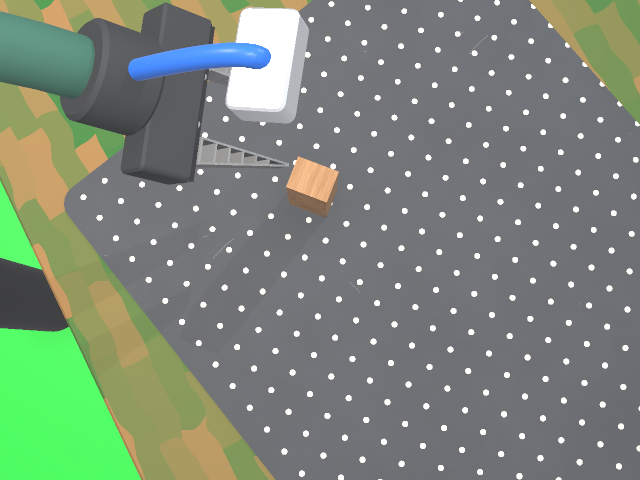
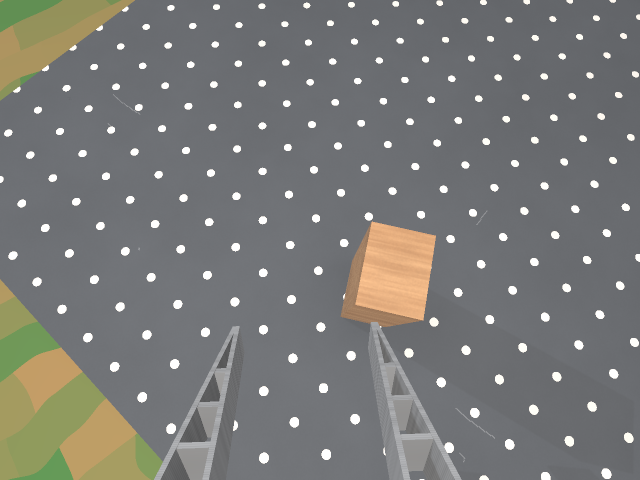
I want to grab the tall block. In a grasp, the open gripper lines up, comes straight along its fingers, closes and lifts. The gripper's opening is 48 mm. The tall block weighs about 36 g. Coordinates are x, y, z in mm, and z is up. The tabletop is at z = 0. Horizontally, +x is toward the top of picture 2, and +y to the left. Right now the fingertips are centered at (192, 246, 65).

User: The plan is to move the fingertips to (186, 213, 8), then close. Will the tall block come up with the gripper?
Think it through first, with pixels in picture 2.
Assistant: Open fingertips: (325, 350) and (417, 347)
Their height above the table: 8 mm
Way in: clear.
Between the pads: nothing. They close 9 mm short of it.
Answer: No

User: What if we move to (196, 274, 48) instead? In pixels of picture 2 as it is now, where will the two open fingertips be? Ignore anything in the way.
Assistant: (183, 328) and (296, 325)

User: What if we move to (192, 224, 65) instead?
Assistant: (300, 339) and (426, 335)
